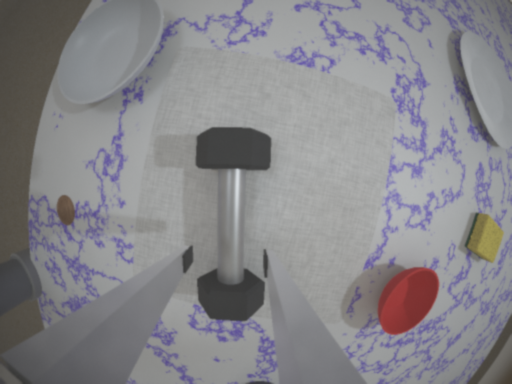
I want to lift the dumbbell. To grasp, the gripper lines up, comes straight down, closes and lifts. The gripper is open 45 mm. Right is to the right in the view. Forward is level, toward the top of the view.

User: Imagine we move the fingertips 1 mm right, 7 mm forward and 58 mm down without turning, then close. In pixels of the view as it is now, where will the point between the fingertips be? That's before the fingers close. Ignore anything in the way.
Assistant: (235, 224)

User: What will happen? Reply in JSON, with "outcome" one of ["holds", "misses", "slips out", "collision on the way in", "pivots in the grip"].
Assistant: {"outcome": "holds"}
